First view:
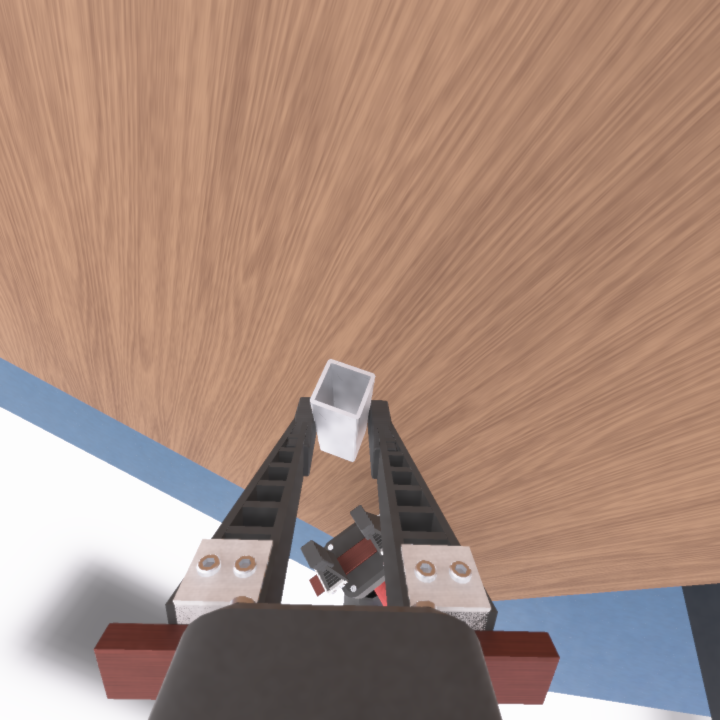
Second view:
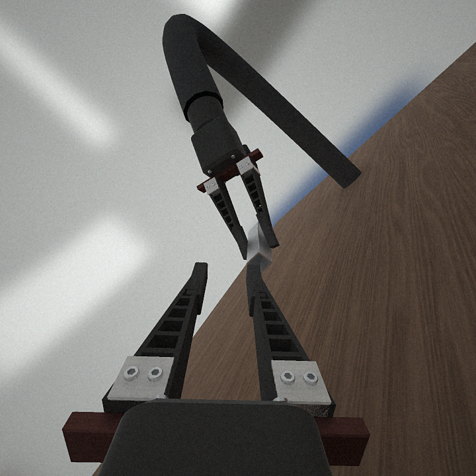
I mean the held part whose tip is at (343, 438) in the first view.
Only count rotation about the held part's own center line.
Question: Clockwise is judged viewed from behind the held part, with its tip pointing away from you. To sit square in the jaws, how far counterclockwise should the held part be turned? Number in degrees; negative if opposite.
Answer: 18.6
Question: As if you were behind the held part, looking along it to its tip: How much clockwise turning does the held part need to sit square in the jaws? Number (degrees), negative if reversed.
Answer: -18.6
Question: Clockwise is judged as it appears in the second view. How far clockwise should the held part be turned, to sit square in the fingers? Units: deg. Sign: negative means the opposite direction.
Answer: 18.6
